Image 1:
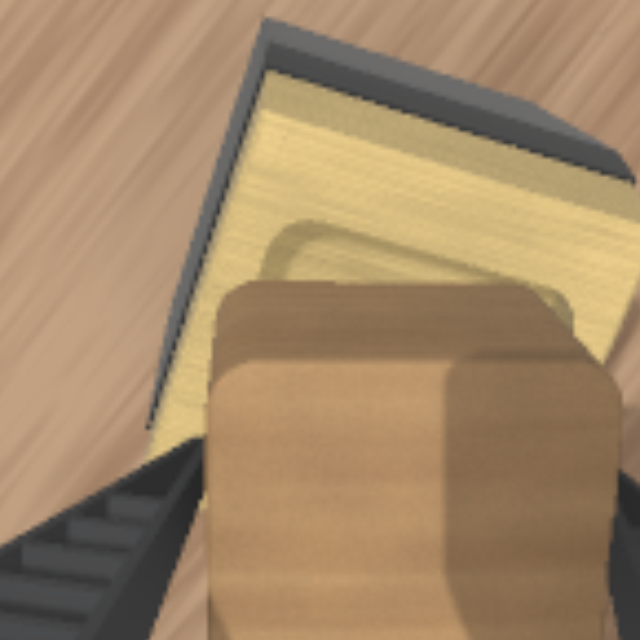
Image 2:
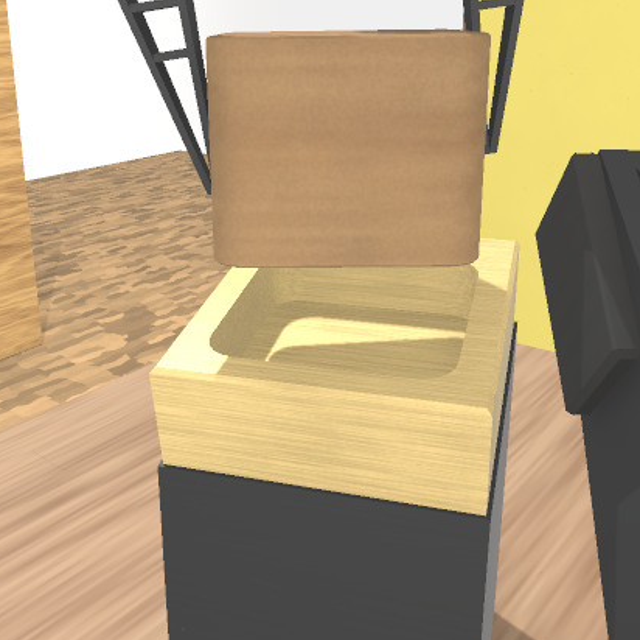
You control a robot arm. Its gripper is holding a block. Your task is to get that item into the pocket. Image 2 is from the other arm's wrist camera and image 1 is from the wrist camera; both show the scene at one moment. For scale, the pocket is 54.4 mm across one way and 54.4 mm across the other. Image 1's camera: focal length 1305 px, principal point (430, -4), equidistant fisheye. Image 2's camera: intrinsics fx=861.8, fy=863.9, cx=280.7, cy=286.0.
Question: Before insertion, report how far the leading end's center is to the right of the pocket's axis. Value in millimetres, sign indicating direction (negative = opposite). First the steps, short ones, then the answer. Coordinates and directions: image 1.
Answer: Leading end at (381, 439), pocket at (384, 390)
Gap along the axis ≈ 17.4 mm
Pushed straight in, it lands at (376, 387)
Its miss has a component of 8.3 px to the left
Scale that way ≈ 5.81 px/mm
Offset = 8.3 / 5.81 = 1.4 mm
Final answer: -1.4
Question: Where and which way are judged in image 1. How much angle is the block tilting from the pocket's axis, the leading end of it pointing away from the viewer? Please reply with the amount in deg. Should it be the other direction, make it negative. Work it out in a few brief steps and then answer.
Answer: If it were straight, the block would be seen about 31° from end-on
It's seen about 22° from end-on
Its rear end leans 31 - 22 = 9° toward the viewer, so its leading end points away from the viewer
Final answer: +9
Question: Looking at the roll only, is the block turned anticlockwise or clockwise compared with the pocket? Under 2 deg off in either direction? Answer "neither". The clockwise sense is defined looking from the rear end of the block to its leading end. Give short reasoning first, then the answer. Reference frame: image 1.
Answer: Across its leading end, its midline runs from (214, 437) to (543, 437)
Matched to the pocket, that would run from (220, 394) to (534, 478)
So it's rolled about 16° anticlockwise
Final answer: anticlockwise
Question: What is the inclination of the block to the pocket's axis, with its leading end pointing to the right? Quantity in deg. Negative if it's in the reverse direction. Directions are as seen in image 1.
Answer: -4
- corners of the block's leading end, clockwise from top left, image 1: (215, 277), (553, 282), (533, 579), (215, 583)
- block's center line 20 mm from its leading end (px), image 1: (394, 486)
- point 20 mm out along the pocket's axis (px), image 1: (391, 450)
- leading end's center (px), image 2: (341, 234)
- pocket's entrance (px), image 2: (350, 304)
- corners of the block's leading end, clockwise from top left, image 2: (232, 210), (443, 208), (485, 267), (210, 268)
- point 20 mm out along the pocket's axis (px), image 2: (348, 225)
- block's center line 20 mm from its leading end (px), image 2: (342, 144)
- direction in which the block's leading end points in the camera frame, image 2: [0.01, 0.95, 0.30]
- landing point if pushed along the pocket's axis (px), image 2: (343, 303)
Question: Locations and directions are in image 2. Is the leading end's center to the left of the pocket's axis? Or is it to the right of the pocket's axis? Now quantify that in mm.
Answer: 1.5 mm left
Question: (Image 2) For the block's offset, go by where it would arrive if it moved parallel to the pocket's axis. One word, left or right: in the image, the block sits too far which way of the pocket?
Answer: left
